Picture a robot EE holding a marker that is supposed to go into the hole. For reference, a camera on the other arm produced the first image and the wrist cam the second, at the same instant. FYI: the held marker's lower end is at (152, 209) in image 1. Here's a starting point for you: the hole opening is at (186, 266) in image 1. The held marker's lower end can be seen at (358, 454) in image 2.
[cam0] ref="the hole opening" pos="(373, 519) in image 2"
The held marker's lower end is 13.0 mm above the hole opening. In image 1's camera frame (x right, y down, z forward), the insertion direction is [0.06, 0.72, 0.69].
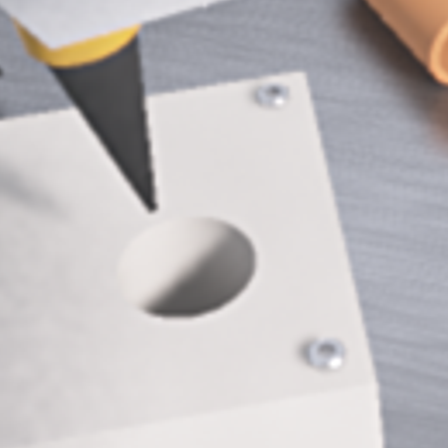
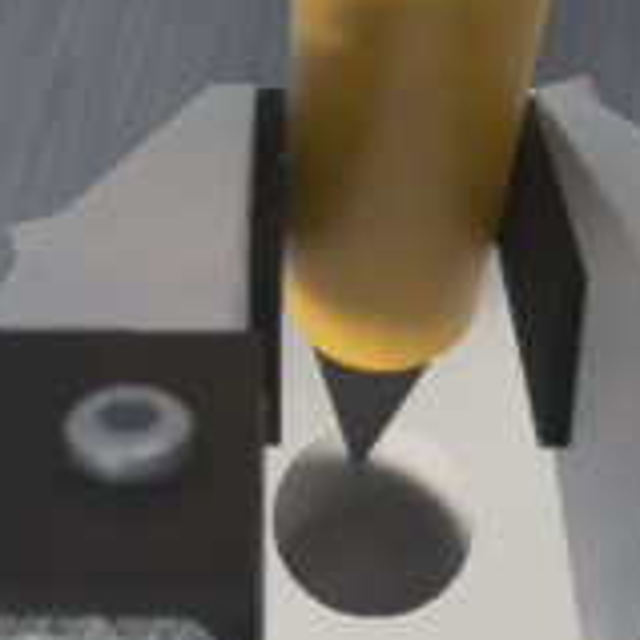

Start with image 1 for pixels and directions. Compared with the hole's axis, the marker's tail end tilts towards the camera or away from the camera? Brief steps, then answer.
If it were straight, the marker would be seen about 47° from end-on
It's seen about 50° from end-on
Its tail end leans 50 - 47 = 3° away from the camera, so its leading end points towards the camera
So: away

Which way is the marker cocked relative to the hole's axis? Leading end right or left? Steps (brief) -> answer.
Leading end at (152, 209)
20 mm back along its center line: (109, 93)
If it were straight, that would be at (128, 94)
The difference has a component of 18.6 px left
At about 8.15 px/mm, that's 18.6 / 8.15 = 2.3 mm
Its tail end leans asin(2.3 / 20) = 7° that way, so its leading end points right
So: right

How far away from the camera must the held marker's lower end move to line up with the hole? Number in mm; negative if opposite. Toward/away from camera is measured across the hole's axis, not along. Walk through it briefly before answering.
Image 1: leading end at (152, 209), hole at (186, 266)
Image 2: leading end at (358, 454), hole at (373, 519)
Let g be the gap along the axis, d the offset away from image 1's camera, and s the offset to the right in image 1
s ≈ -2.9 mm
In image 1 it looks 8.3 mm out along the axis: 0.7 g + 0.71 d + 0.01 s = 8.3
In image 2 it looks -2.5 mm across the axis (right is positive): 0.85 d + 0.53 s = -2.5
Solving: g = 13.0 mm, d = -1.1 mm
So: +1.1
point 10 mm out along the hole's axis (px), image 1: (176, 214)
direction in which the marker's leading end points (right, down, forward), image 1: [0.18, 0.73, 0.66]
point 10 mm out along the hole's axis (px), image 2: (379, 490)
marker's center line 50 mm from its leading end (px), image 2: (401, 131)
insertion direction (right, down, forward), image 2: [-0.06, 0.41, 0.91]
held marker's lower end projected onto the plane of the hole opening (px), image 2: (351, 495)
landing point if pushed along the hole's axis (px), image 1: (166, 276)
